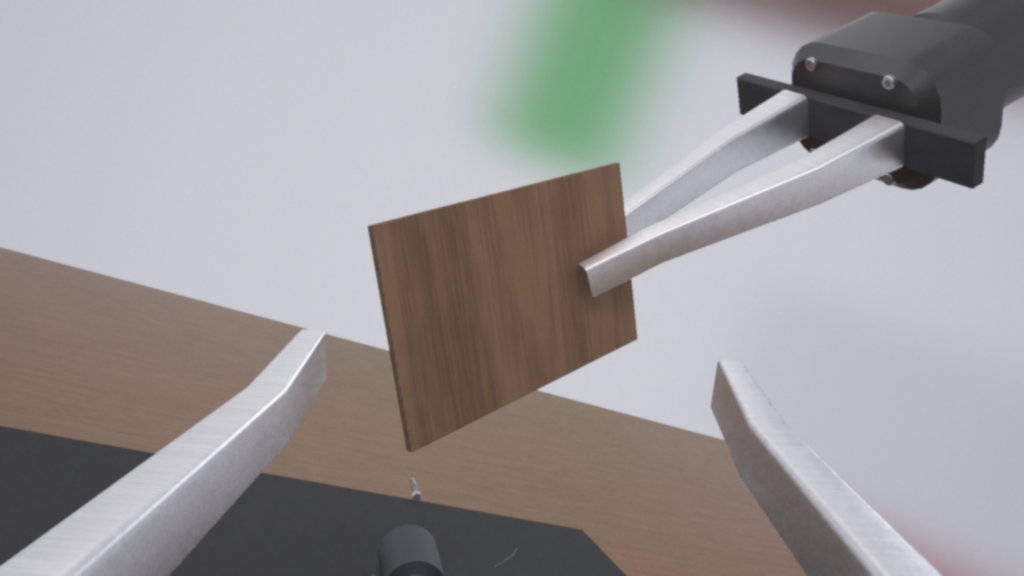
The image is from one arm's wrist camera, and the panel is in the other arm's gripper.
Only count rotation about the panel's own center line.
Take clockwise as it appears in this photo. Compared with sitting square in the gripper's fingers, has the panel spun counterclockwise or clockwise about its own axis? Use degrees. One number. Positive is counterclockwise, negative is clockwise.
+15
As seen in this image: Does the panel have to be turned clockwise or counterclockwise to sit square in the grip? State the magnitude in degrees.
Clockwise, 15°
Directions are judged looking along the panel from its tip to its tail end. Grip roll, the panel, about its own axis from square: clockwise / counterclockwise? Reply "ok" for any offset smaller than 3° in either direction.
Counterclockwise
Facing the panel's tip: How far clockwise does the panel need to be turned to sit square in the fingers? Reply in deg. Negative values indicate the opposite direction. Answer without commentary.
+15
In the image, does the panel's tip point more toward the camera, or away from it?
Toward
